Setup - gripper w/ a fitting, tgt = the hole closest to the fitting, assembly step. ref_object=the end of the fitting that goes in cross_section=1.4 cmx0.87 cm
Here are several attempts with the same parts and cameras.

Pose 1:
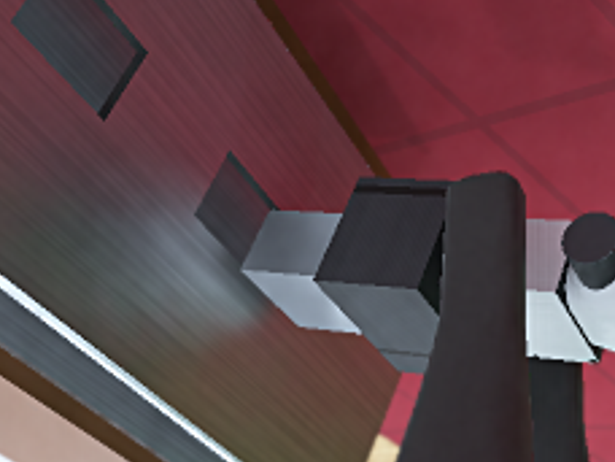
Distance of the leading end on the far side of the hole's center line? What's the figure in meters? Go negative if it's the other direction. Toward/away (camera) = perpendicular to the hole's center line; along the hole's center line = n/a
+0.0061
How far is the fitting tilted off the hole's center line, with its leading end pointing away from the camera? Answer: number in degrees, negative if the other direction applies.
+2
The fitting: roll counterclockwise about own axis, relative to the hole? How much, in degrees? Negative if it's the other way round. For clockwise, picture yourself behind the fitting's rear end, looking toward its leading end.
0
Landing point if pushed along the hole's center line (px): (267, 267)
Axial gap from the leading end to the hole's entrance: 0.0022 m

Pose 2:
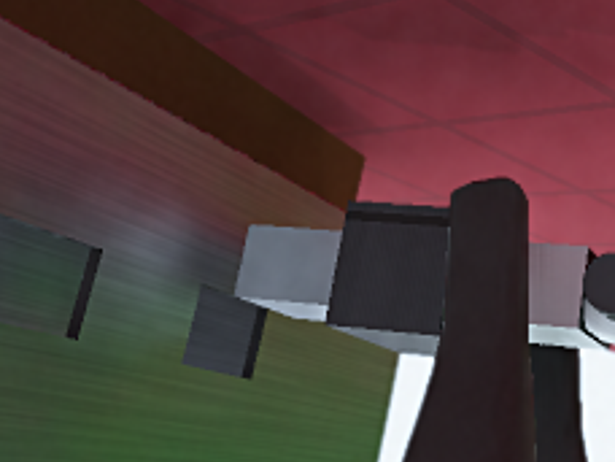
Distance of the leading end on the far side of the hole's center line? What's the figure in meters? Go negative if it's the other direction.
+0.0006
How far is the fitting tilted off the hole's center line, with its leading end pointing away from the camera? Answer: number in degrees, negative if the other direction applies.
-3
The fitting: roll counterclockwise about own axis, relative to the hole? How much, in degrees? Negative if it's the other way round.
0
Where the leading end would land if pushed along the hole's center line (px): (241, 269)
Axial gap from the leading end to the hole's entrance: 0.0040 m

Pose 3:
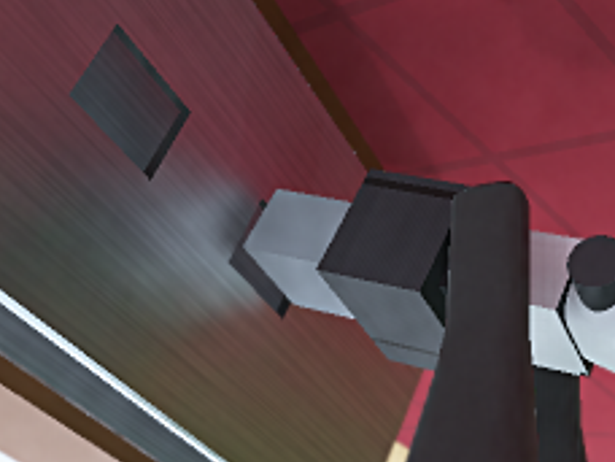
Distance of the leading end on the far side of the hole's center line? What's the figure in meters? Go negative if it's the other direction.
-0.0010
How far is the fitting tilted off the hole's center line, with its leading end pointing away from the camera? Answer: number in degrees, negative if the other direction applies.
+1
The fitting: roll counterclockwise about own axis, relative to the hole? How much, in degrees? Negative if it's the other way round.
-1
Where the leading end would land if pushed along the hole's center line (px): (270, 245)
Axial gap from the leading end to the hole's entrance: 0.0019 m

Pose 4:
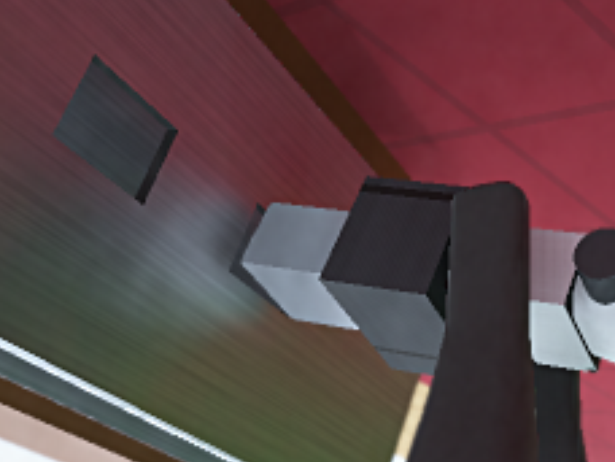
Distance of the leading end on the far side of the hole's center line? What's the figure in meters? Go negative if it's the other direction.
-0.0018
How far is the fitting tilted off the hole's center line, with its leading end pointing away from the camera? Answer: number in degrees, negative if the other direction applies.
0
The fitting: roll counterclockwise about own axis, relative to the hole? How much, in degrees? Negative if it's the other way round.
-7
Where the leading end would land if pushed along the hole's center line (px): (265, 259)
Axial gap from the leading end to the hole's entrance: 0.0021 m

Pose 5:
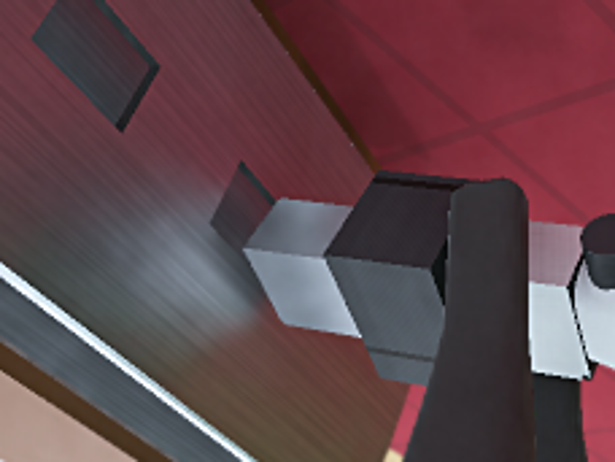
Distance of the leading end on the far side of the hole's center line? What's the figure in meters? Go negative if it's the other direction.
+0.0020
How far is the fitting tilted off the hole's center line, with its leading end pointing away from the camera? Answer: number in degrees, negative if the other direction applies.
-1
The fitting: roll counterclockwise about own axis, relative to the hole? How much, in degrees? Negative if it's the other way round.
-12
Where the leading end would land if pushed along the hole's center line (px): (263, 260)
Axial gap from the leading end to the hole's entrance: 0.0025 m

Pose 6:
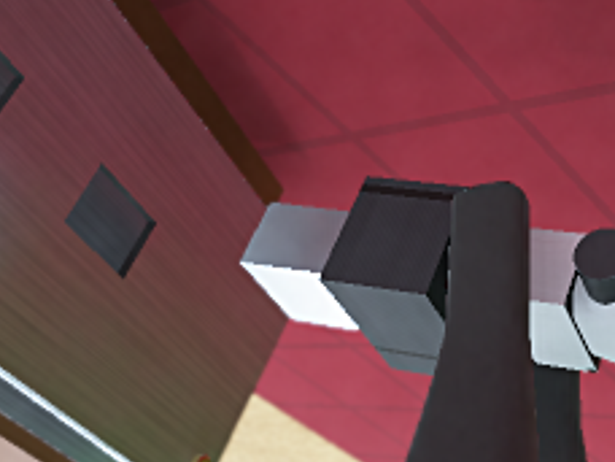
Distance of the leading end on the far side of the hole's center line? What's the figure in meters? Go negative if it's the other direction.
-0.0015
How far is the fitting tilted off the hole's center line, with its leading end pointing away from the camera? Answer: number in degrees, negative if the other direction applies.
+2
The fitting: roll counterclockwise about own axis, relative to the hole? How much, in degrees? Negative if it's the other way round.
0
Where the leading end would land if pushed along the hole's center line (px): (103, 229)
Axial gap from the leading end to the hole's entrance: 0.0278 m

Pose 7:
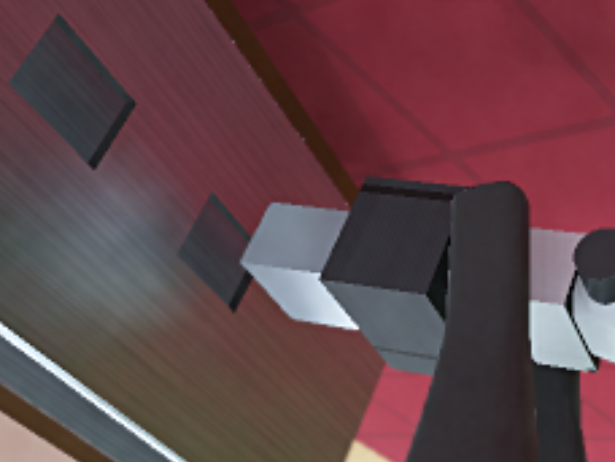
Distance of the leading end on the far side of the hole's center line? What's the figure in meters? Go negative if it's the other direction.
0.0000
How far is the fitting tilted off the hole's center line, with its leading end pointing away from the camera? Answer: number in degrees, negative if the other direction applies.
0
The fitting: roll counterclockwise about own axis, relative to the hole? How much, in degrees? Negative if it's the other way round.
0
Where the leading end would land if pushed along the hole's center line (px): (223, 253)
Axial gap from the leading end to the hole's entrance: 0.0086 m
